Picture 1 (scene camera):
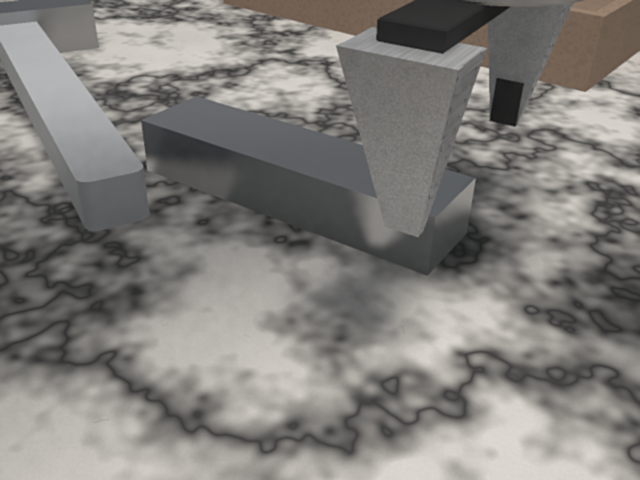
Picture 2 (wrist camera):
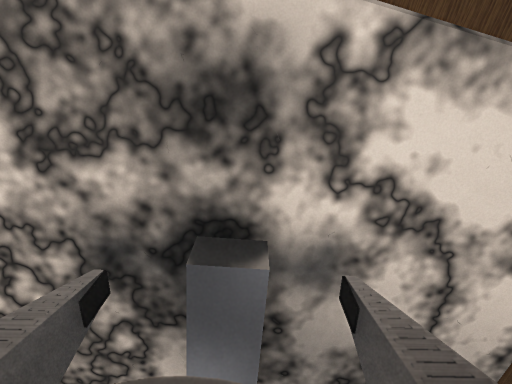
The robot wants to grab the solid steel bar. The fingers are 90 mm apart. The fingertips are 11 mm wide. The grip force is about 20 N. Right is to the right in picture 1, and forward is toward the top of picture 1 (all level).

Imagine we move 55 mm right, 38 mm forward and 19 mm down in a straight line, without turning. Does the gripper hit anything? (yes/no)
no
